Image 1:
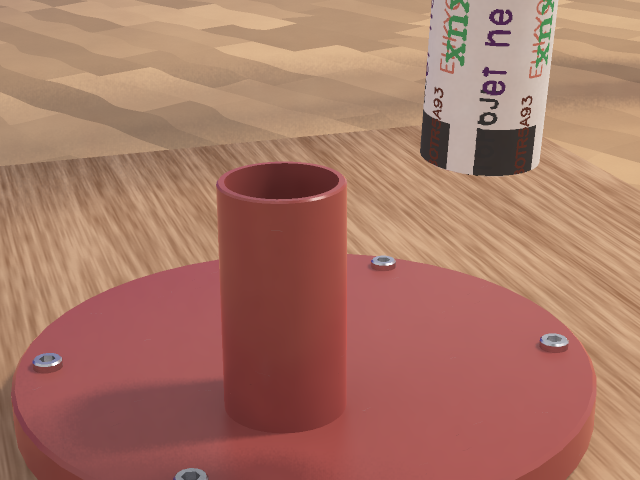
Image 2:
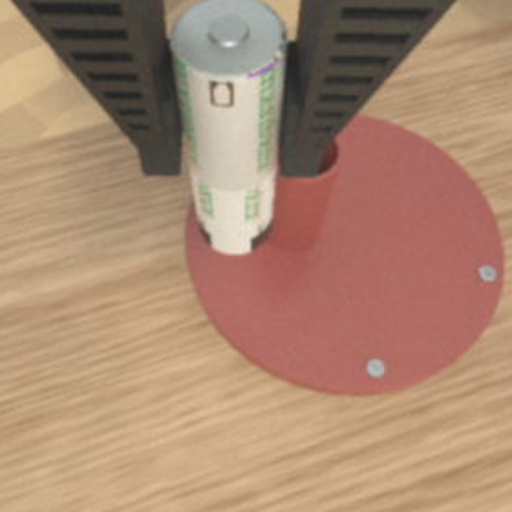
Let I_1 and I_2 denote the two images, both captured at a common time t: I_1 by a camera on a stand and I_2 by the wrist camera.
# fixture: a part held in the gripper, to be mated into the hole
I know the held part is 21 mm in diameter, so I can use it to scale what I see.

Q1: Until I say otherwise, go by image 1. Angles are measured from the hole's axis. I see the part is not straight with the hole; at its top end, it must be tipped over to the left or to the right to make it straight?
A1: It must be tipped to the left.
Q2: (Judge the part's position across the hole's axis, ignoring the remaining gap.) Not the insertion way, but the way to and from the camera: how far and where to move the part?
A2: 23 mm farther from the camera
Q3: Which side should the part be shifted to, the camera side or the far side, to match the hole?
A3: The far side, 23 mm.
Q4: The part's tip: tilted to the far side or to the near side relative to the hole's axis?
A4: far side
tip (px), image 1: (479, 157)
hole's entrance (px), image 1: (281, 180)
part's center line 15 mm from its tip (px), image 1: (487, 75)
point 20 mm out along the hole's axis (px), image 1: (279, 82)
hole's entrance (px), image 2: (305, 149)
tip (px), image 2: (235, 222)
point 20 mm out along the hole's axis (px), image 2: (313, 108)
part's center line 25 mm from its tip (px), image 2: (233, 174)
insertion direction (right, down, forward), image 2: [-0.02, 0.47, 0.88]
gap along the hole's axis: 12 mm
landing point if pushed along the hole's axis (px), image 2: (234, 242)
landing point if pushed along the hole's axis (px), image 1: (476, 222)
